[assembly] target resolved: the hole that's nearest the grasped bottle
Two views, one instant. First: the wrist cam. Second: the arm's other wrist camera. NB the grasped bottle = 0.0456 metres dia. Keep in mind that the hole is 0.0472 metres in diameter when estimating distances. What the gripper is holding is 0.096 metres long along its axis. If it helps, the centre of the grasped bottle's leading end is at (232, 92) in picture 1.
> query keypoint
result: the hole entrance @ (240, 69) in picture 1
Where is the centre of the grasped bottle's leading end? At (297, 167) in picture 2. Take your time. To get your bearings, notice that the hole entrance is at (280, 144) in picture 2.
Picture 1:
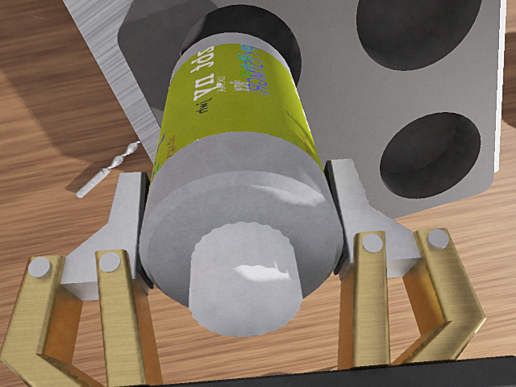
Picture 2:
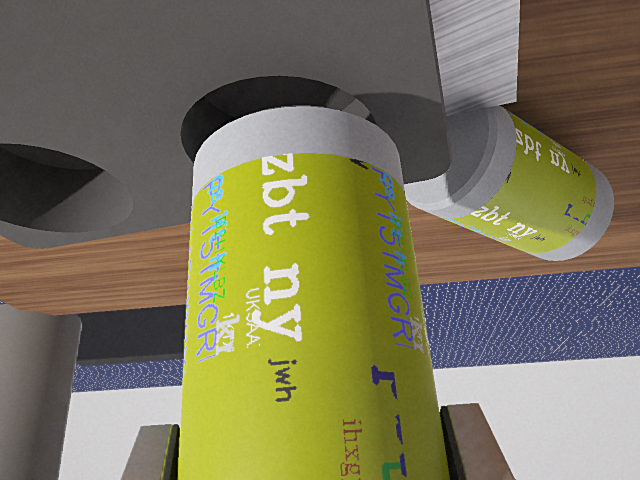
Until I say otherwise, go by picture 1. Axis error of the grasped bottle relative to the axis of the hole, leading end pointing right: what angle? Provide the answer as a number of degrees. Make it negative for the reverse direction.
2
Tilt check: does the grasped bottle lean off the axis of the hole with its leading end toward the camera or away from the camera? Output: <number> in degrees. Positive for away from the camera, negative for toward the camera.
-1
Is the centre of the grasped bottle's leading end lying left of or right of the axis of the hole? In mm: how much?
left, 4.6 mm
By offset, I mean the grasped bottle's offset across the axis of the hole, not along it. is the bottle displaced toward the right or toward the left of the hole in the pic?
toward the left
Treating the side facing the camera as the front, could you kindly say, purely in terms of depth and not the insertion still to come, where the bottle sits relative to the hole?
Behind it
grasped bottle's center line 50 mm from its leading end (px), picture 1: (237, 170)
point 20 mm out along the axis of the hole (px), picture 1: (245, 90)
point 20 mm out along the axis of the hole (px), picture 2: (281, 217)
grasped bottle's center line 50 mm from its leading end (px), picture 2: (309, 392)
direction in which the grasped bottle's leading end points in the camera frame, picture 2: [-0.06, -0.89, 0.45]
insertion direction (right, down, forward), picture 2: [-0.03, -0.90, 0.43]
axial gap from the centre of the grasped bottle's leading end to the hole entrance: 9.9 mm
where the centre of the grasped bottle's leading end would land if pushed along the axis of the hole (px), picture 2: (296, 131)
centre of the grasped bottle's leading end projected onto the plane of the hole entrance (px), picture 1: (230, 82)
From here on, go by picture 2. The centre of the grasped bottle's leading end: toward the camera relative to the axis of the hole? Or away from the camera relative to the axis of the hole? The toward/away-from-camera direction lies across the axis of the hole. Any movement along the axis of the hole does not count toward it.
toward
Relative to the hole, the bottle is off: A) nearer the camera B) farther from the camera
A
